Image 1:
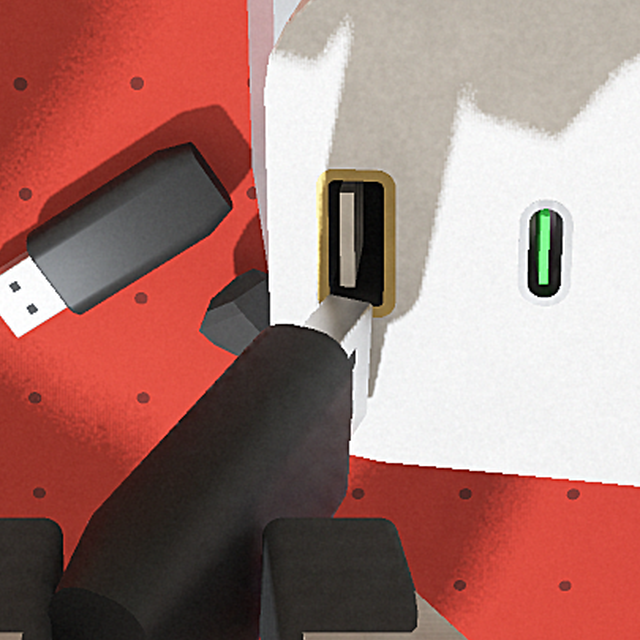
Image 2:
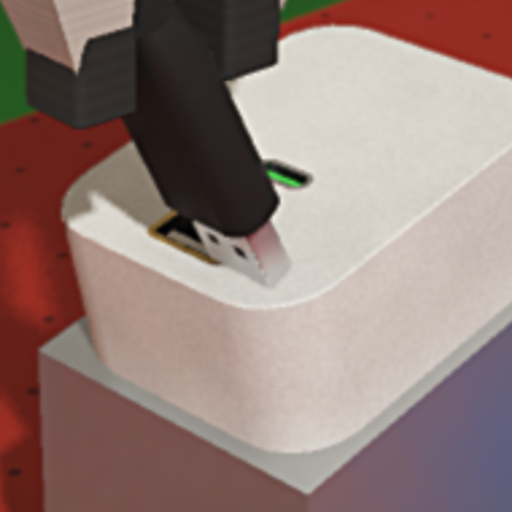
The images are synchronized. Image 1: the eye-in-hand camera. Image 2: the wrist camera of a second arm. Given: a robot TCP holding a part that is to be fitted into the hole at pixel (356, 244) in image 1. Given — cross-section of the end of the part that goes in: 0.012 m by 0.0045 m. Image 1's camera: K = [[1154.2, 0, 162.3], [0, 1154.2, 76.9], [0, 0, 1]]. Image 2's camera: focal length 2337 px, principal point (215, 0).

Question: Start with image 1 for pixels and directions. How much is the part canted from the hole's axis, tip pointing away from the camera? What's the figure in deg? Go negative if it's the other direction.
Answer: -2

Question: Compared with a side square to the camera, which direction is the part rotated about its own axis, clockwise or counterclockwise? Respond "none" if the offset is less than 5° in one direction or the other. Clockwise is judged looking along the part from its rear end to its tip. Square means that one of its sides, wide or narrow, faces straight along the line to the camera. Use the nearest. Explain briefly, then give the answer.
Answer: Across its tip, its midline runs from (325, 349) to (370, 359)
Square to the camera, that would run from (328, 339) to (366, 369)
So it's rolled about 29° counterclockwise
So: Counterclockwise

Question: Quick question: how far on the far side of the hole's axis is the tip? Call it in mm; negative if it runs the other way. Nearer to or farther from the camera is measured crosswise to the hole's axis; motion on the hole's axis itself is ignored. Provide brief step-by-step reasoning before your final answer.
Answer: Image 1: tip at (347, 354), hole at (356, 244)
Image 2: tip at (251, 262), hole at (197, 236)
Let g be the gap along the axis, d the offset away from image 1's camera, and s the offset to the right in image 1
s ≈ 1.2 mm
In image 1 it looks 10.5 mm out along the axis: 0.4 g + 0.92 d - 0.01 s = 10.5
In image 2 it looks -4.8 mm out along the axis: 0.82 g - 0.51 d + 0.27 s = -4.8
Solving: g = 0.7 mm, d = 11.1 mm
So: +11.1

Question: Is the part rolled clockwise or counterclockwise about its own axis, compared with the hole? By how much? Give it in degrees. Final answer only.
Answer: Clockwise, 3°

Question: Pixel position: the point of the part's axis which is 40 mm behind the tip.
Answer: (151, 618)

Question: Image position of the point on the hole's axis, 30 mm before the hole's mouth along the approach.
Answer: (321, 412)

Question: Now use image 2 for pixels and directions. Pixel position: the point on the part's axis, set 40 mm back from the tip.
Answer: (146, 47)

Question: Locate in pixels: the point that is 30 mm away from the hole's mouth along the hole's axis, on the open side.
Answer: (159, 49)

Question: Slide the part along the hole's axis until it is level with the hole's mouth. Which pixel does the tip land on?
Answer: (252, 266)

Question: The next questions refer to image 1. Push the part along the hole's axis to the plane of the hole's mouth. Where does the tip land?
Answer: (348, 351)

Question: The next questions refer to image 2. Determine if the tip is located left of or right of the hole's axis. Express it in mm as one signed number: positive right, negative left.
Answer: +6.4

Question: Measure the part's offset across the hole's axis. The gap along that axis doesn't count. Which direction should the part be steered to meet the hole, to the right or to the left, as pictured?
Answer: It should be steered to the left.
